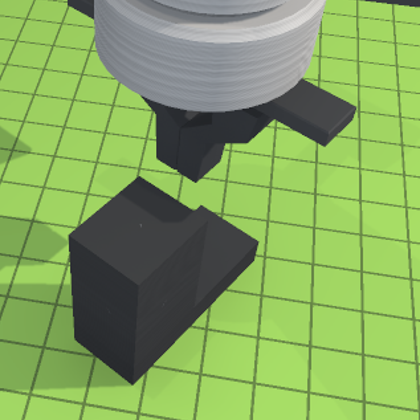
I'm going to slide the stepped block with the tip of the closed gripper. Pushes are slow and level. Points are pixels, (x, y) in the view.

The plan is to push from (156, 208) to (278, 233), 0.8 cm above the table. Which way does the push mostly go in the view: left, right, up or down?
right

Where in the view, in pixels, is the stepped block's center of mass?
(149, 280)

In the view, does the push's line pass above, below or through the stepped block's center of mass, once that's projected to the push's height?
Above it

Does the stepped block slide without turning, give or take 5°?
No
